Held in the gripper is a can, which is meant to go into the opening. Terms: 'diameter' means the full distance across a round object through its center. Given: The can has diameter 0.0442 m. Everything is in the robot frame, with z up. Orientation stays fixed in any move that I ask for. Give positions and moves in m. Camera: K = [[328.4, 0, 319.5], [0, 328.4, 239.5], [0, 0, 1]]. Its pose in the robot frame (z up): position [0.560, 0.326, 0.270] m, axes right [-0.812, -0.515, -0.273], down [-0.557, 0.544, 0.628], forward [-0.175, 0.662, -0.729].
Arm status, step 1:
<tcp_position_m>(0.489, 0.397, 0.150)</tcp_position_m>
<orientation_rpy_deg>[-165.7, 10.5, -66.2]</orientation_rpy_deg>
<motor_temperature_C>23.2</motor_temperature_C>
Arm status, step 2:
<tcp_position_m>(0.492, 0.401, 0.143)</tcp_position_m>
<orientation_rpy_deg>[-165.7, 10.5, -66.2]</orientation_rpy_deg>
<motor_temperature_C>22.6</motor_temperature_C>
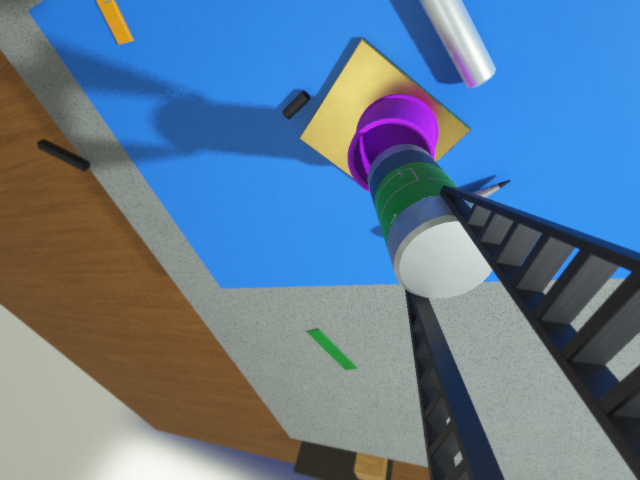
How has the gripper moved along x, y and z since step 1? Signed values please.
(0.003, 0.004, -0.007)
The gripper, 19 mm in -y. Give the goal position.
(0.492, 0.382, 0.143)
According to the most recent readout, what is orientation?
[-165.7, 10.5, -66.2]
